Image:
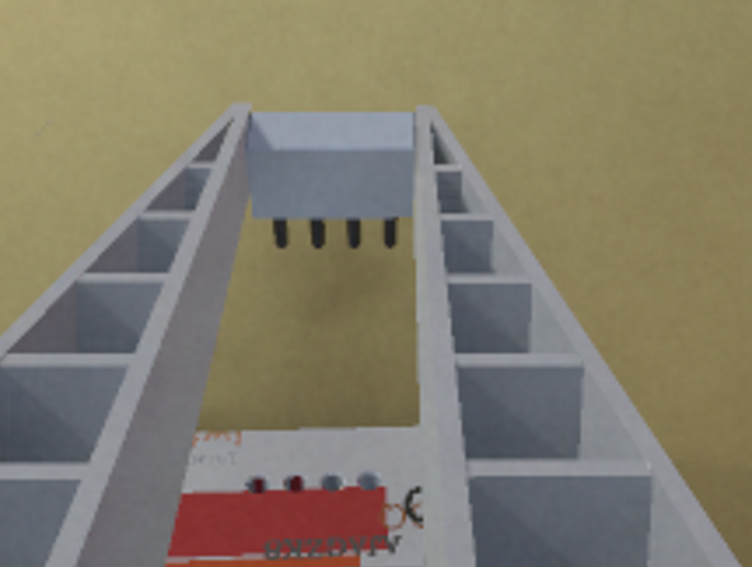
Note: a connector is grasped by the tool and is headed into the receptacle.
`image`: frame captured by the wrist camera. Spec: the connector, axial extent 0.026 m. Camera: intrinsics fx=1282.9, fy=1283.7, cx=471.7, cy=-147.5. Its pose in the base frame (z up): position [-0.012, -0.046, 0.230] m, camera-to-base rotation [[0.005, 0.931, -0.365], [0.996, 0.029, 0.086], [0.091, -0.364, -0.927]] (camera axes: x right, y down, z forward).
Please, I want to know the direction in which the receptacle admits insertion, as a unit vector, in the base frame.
[0.79, 0.01, -0.61]

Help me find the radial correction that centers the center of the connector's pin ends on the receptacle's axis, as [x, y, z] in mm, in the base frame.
[7.6, -2.5, 9.8]

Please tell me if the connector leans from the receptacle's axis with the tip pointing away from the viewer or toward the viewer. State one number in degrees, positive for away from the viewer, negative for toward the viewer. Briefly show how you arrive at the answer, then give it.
If it were straight, the connector would be seen about 57° from end-on
It's seen about 32° from end-on
Its rear end leans 57 - 32 = 25° toward the viewer, so its tip points away from the viewer
Answer: 25

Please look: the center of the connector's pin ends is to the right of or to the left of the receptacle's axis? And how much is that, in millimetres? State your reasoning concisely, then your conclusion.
Tip at (336, 242), receptacle at (314, 482)
Gap along the axis ≈ 29.8 mm
Pushed straight in, it lands at (334, 418)
Its miss has a component of 20.1 px to the right
Scale that way ≈ 7.05 px/mm
Offset = 20.1 / 7.05 = 2.9 mm
Answer: Right, 2.9 mm

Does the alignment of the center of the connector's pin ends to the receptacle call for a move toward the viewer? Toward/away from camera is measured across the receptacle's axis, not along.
Yes

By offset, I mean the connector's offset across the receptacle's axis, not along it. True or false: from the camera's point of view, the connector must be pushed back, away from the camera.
False

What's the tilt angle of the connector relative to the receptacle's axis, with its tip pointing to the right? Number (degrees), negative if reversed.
2

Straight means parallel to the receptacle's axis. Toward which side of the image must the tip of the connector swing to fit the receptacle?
Left

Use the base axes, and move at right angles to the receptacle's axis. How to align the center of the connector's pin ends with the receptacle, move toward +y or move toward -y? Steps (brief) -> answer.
Move to the right ≈ -2.8 mm, along [-0.03, 1.00, -0.02]
Move away from the viewer ≈ -12.3 mm, along [-0.61, -0.03, -0.79]
y: -2.8 × 1.0 + -12.3 × -0.03 = -2.4 mm
Answer: -y
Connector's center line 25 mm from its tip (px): (331, 134)
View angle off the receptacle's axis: 48 degrees
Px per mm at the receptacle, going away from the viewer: 5.4
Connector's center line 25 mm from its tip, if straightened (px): (337, 80)
